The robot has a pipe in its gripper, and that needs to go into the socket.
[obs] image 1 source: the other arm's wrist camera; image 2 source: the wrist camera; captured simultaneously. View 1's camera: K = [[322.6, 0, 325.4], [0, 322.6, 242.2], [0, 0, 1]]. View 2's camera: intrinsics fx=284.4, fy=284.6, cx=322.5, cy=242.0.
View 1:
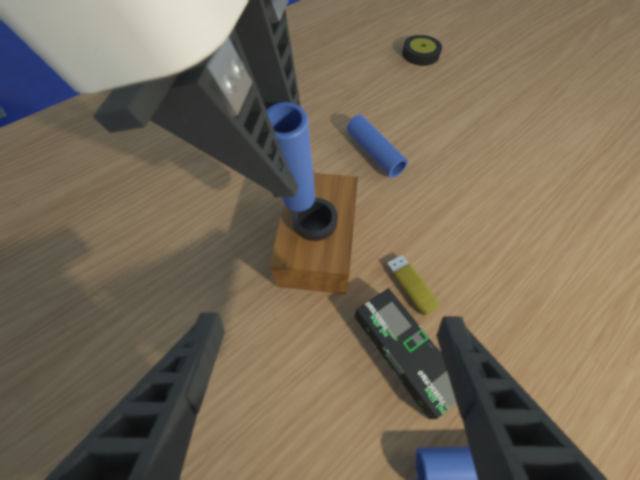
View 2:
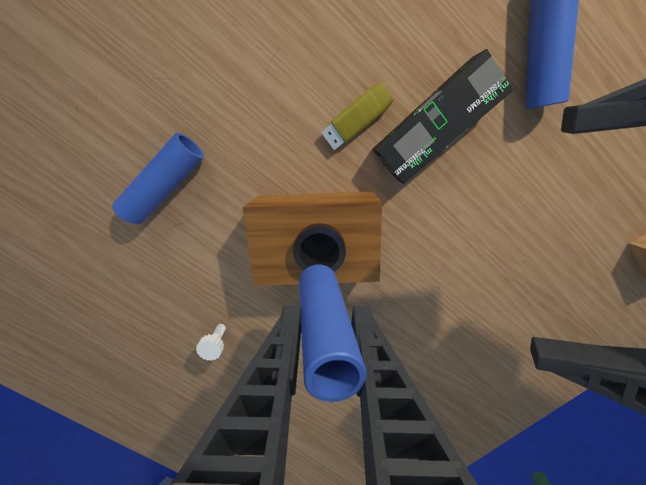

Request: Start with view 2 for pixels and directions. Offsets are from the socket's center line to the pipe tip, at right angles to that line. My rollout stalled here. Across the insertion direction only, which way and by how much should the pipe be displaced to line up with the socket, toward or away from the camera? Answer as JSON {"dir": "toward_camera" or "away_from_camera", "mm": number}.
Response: {"dir": "toward_camera", "mm": 10.1}
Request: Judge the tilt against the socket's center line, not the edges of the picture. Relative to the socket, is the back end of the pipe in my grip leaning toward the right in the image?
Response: Yes
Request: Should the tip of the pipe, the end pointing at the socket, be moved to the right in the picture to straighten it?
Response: Yes
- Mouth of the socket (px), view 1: (314, 216)
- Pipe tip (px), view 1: (298, 197)
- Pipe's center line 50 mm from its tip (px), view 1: (289, 146)
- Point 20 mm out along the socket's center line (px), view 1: (313, 198)
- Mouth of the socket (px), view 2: (319, 252)
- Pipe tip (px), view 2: (317, 281)
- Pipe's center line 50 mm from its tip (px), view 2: (328, 342)
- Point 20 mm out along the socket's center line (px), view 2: (318, 266)
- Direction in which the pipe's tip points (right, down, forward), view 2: [-0.10, -0.34, 0.93]
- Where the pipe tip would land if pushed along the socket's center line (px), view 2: (318, 267)
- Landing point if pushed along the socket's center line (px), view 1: (300, 213)
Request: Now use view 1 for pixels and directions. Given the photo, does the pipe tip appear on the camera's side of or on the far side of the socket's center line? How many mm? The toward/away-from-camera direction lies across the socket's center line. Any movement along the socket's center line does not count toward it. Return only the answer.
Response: Far side, 2.9 mm
